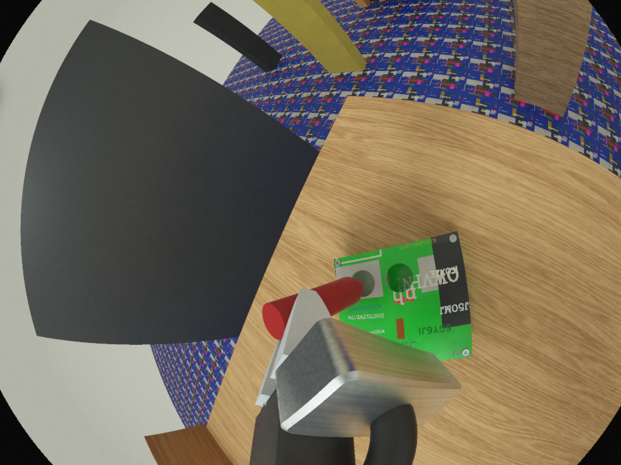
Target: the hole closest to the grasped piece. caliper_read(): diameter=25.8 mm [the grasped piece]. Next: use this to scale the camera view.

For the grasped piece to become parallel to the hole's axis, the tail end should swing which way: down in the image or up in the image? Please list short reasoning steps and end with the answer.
Tip at (359, 286)
50 mm back along its center line: (321, 302)
If it were straight, that would be at (330, 288)
The difference has a component of 13.9 px down in the image
At about 1.31 px/mm, that's 13.9 / 1.31 = 10.6 mm
Its tail end leans asin(10.6 / 50) = 12° that way, so its tip points up in the image
=> up
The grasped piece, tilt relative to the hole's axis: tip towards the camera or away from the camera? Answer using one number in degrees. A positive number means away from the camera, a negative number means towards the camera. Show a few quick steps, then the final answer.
If it were straight, the grasped piece would be seen about 25° from end-on
It's seen about 38° from end-on
Its tail end leans 38 - 25 = 13° away from the camera, so its tip points towards the camera
=> -13
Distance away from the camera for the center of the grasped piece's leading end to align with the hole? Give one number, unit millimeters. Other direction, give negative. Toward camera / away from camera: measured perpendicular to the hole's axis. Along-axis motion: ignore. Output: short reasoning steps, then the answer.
Tip at (359, 286), hole at (362, 283)
Gap along the axis ≈ 8.9 mm
Pushed straight in, it lands at (363, 285)
Its miss has a component of 0.9 px towards the camera
Scale that way ≈ 0.94 px/mm
Offset = 0.9 / 0.94 = 1.0 mm
=> 1.0
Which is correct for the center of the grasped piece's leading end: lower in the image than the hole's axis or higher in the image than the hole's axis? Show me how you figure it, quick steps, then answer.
Tip at (359, 286), hole at (362, 283)
Gap along the axis ≈ 8.9 mm
Pushed straight in, it lands at (363, 285)
Its miss has a component of 2.2 px down in the image
Scale that way ≈ 1.02 px/mm
Offset = 2.2 / 1.02 = 2.2 mm
=> lower
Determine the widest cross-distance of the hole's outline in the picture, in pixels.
27 px
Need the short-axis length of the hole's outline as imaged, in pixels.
25 px
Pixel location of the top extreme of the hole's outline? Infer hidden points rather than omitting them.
(361, 270)
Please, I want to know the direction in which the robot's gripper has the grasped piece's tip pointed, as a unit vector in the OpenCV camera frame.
[0.71, -0.06, 0.70]
